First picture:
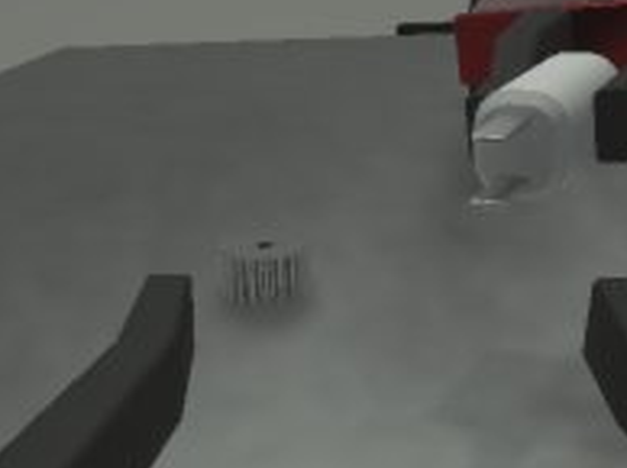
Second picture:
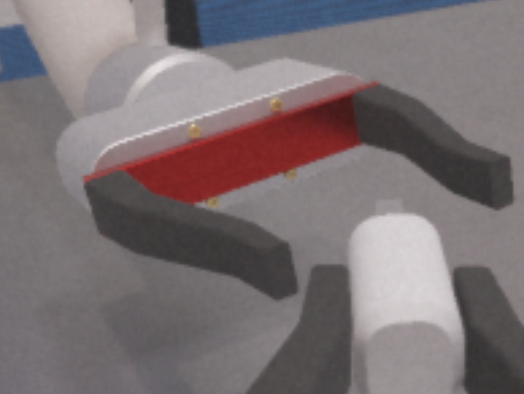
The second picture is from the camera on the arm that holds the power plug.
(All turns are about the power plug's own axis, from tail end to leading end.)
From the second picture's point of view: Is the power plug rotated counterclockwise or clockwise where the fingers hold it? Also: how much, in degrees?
Counterclockwise, 6°
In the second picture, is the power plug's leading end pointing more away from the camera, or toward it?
Away
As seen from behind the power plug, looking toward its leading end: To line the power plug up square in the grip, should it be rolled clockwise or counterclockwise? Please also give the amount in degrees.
Clockwise, 6°
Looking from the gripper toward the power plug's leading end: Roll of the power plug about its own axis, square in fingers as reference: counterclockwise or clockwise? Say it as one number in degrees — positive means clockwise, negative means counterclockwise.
-6
